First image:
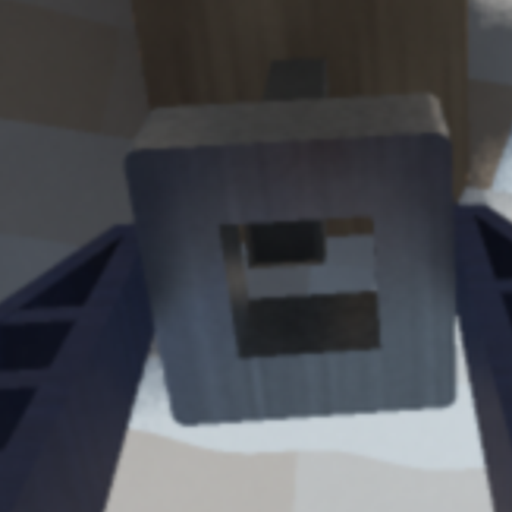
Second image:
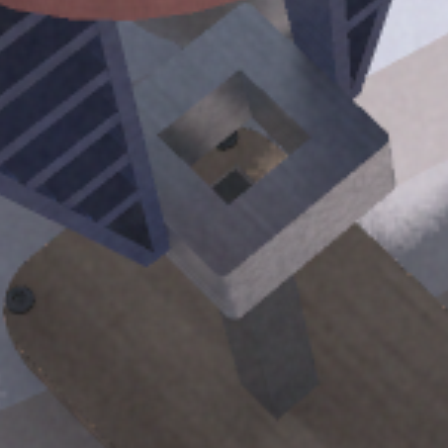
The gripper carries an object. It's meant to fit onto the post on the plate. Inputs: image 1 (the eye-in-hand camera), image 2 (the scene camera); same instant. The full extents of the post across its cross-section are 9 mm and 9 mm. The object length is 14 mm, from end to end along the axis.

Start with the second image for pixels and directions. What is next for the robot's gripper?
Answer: Move the object 2.4 mm to the left. Then slide it straight on.
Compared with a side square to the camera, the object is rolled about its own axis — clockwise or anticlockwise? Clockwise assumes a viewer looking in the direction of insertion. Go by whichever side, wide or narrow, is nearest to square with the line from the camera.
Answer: Anticlockwise
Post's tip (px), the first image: [282, 234]
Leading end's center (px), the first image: [307, 235]
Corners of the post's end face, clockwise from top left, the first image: [247, 206], [311, 202], [316, 260], [255, 264]
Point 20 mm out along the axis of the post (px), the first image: [272, 316]
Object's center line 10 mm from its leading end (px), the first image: [304, 273]
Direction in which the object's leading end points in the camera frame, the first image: [-0.08, -0.49, 0.87]
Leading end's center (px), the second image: [245, 183]
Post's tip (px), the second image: [232, 200]
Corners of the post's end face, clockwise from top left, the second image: [196, 200], [235, 169], [268, 201], [229, 232]
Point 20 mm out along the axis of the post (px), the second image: [214, 131]
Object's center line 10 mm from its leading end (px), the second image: [237, 149]
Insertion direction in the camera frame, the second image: [0.00, 0.46, 0.89]
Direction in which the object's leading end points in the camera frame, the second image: [0.00, 0.46, 0.89]
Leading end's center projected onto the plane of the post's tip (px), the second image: [246, 187]
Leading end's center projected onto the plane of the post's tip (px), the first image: [307, 231]
